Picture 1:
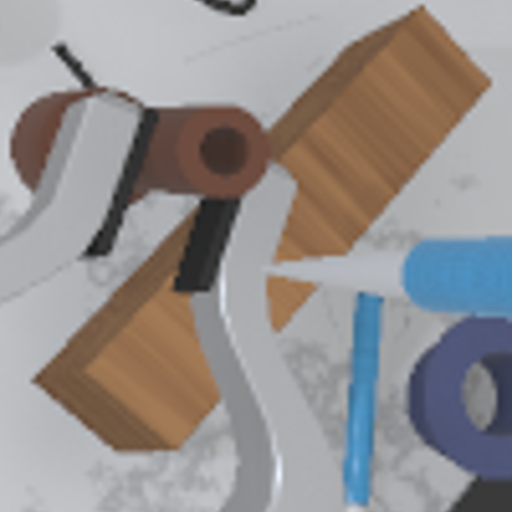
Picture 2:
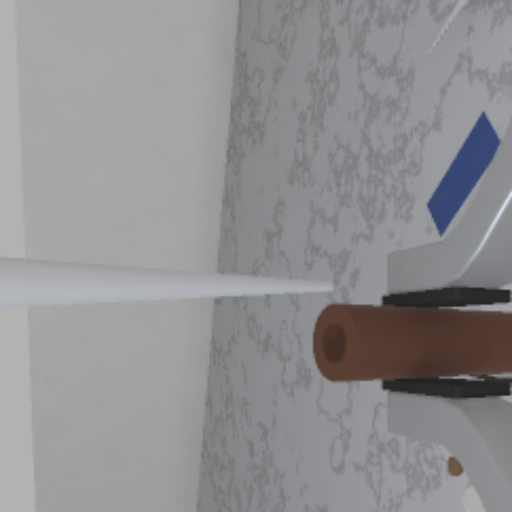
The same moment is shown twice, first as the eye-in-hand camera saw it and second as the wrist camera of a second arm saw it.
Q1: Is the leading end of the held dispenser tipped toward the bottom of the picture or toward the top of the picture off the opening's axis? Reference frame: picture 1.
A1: Down
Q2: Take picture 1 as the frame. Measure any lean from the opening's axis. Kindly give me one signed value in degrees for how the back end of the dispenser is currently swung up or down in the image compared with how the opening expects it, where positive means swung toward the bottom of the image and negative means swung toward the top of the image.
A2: -3°
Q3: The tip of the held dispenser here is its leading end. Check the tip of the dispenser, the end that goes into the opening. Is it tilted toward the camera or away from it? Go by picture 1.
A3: Away from it
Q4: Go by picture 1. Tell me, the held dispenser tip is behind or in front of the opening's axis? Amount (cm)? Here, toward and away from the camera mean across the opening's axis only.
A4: 0.38 cm behind
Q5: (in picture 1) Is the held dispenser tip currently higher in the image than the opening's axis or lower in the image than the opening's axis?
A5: Lower
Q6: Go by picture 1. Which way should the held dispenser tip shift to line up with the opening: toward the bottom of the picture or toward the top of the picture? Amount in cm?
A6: 1.57 cm up
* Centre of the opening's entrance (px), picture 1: (224, 151)
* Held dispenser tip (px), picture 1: (266, 268)
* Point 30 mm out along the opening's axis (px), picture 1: (305, 152)
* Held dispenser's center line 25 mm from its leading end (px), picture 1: (333, 271)
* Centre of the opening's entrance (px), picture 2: (334, 342)
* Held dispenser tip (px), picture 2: (330, 286)
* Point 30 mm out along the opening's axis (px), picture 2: (153, 342)
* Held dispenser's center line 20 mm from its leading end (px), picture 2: (189, 284)
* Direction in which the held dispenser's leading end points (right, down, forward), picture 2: [0.80, -0.04, 0.60]
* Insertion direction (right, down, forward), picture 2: [0.77, 0.00, 0.64]
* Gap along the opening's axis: 1.02 cm
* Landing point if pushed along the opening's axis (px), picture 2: (387, 290)
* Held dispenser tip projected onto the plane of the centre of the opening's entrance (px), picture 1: (240, 264)
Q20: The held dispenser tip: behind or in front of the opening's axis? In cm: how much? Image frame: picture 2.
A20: 1.36 cm in front
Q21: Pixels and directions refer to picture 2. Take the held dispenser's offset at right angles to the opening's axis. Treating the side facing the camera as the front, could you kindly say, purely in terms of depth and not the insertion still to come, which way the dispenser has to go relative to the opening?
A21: Toward the back
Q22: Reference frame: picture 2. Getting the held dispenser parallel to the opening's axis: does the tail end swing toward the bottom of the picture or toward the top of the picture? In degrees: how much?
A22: 3° up
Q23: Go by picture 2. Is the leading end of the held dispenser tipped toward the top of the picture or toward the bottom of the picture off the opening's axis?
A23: Up
